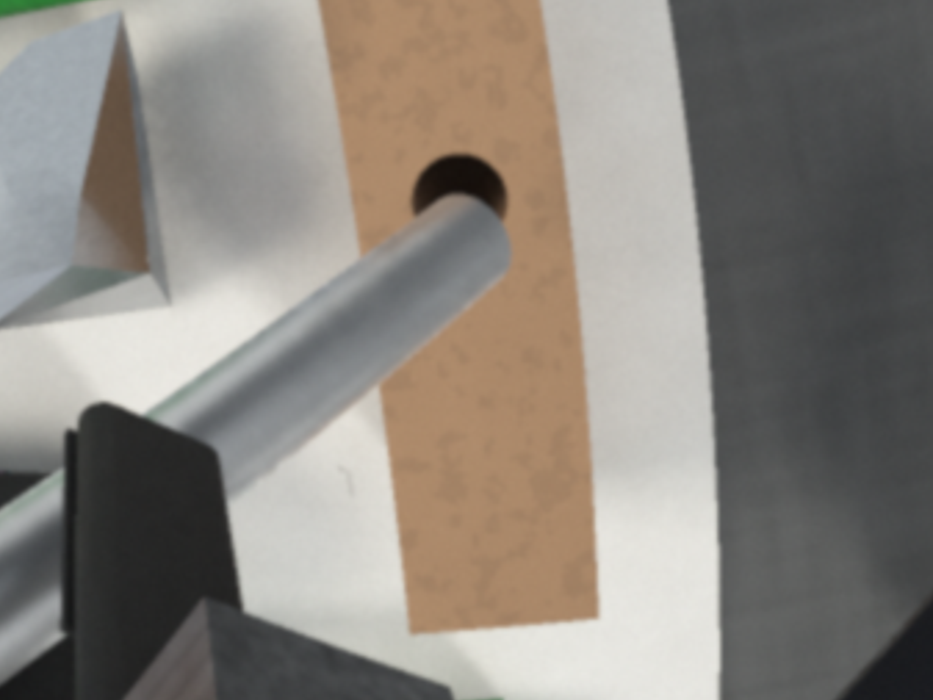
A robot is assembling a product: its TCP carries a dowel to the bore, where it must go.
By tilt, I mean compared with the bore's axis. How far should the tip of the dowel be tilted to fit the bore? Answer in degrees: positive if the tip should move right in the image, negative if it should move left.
-29°

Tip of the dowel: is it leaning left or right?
Right.

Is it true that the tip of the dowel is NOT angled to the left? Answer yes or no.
yes

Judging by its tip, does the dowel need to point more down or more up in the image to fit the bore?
down

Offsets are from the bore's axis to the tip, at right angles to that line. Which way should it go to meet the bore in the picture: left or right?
Left

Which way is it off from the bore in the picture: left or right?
Right
